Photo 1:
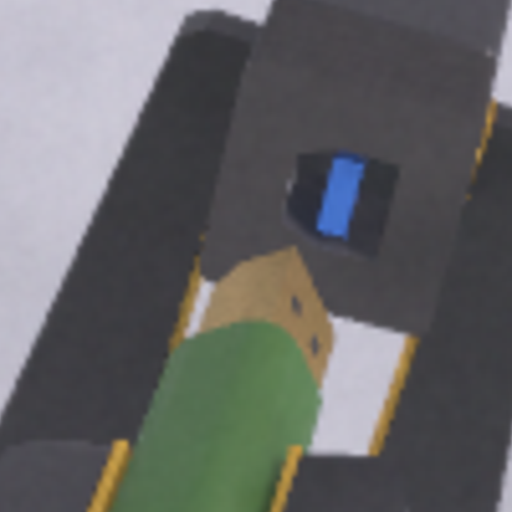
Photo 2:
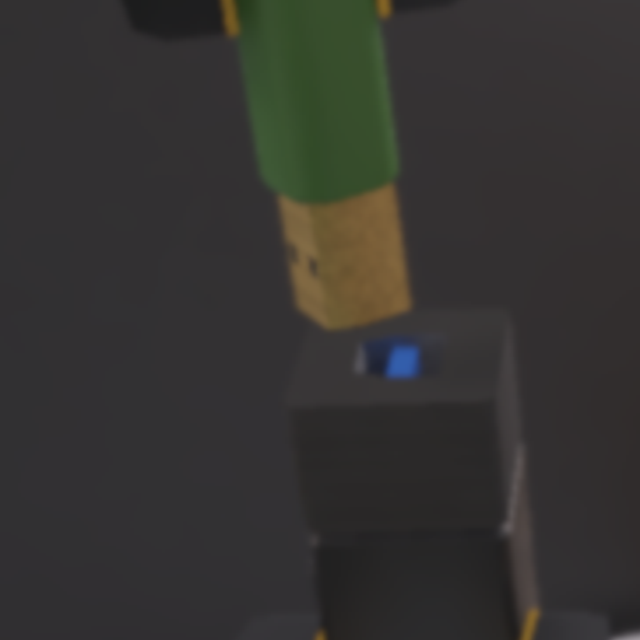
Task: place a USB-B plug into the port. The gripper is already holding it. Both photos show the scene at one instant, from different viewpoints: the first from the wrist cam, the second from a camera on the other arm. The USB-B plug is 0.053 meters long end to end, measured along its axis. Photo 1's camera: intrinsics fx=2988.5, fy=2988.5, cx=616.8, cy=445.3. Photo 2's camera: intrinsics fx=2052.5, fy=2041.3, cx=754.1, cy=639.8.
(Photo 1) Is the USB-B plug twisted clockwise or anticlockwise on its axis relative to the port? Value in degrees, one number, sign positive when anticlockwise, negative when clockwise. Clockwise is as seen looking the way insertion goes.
36

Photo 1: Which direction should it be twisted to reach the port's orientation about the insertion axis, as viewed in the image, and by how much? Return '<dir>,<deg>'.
clockwise,36

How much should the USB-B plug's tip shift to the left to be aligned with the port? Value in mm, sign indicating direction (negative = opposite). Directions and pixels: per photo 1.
-2

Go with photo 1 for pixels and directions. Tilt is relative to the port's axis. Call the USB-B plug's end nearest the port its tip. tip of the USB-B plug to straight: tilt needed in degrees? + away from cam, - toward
+2°

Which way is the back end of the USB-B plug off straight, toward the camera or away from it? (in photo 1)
Away from the camera, by 2°.

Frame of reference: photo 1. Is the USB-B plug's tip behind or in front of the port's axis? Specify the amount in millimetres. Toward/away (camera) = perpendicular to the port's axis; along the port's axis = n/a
behind, 6 mm

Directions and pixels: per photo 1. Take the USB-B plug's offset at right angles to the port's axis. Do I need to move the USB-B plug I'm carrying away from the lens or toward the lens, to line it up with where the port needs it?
I need to move it toward the lens.

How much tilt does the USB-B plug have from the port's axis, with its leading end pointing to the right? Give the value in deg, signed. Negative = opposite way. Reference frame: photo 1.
0

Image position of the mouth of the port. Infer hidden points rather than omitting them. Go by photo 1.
(338, 201)

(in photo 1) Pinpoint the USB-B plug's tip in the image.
(272, 302)

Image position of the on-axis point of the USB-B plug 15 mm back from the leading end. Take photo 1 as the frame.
(239, 402)

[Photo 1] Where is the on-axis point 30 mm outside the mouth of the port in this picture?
(282, 384)

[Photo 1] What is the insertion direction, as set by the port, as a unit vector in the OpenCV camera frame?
[0.05, -0.49, 0.87]

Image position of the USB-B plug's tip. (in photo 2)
(351, 308)

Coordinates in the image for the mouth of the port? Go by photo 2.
(400, 355)

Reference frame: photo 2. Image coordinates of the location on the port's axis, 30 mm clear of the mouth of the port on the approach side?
(359, 31)

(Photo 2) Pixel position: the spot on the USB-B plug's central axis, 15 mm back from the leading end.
(325, 145)

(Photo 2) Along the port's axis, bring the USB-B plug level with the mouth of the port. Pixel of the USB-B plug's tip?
(362, 385)

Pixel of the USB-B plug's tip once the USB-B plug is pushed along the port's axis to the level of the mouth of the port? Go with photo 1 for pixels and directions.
(286, 259)
